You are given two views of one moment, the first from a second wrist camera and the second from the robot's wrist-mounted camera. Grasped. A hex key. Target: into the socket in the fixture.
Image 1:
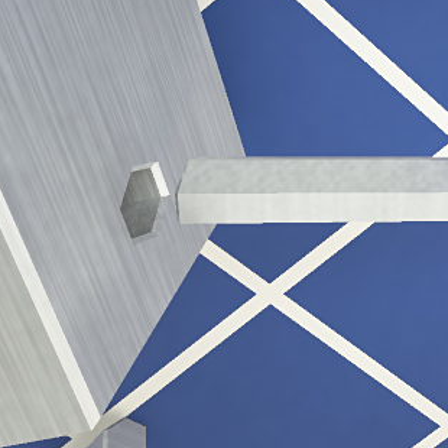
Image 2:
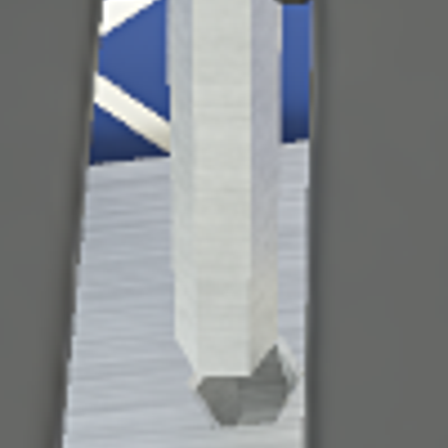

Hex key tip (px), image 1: (187, 189)
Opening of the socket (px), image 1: (146, 201)
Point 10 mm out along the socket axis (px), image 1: (237, 187)
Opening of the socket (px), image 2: (245, 378)
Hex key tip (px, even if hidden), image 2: (225, 342)
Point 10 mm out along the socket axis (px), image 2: (220, 301)
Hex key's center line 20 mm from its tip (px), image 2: (225, 172)
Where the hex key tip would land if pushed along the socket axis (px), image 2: (237, 377)
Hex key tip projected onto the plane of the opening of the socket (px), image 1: (145, 195)
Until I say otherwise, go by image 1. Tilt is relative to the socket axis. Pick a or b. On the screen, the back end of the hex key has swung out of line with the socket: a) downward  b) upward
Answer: a
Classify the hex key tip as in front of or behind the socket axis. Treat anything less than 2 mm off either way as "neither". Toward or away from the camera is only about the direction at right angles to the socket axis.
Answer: neither
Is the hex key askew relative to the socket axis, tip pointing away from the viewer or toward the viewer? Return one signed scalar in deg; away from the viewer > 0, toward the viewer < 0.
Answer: -7.1
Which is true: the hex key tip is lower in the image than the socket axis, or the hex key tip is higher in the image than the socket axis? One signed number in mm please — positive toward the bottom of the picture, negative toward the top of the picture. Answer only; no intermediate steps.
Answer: -1
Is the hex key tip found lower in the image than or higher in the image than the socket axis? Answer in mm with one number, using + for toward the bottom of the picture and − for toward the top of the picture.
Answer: -1
